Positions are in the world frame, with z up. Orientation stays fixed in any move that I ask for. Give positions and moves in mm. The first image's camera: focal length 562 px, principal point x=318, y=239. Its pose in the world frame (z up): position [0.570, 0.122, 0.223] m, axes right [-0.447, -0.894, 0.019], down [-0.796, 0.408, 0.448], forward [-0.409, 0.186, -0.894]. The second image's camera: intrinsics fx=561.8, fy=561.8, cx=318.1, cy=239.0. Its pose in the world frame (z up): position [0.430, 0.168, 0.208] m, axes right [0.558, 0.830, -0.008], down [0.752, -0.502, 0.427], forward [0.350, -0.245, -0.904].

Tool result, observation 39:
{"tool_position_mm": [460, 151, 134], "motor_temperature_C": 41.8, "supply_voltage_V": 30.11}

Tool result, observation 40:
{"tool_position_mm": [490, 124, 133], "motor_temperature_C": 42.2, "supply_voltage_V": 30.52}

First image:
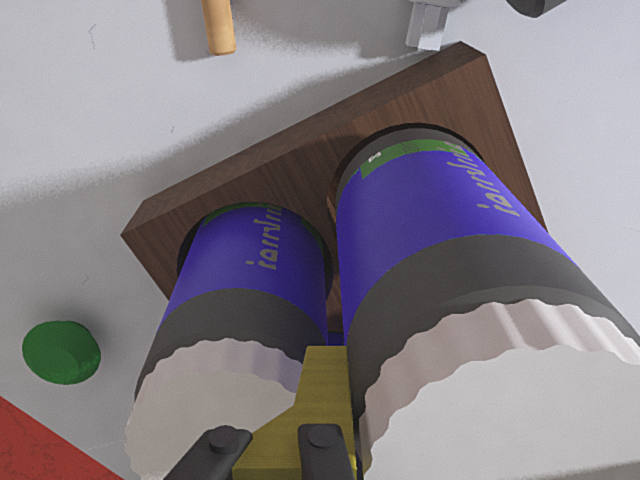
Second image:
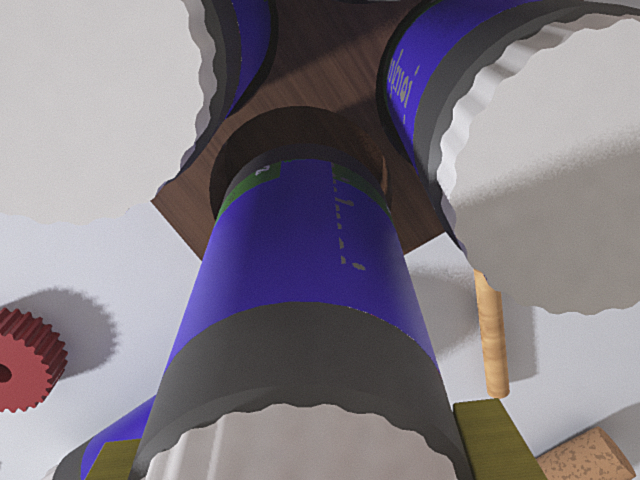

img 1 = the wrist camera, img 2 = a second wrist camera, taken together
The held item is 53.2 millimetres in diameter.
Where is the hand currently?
[490, 124, 133]
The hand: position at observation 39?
[460, 151, 134]
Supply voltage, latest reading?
30.52 V
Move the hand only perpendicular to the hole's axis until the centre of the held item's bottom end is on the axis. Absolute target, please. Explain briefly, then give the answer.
Now at [490, 124, 133]
Move by [-5, 1, 0]
x: 490 - 5 = 485
y: 124 + 1 = 125
z: 133 + 0 = 133
So: [485, 125, 133]
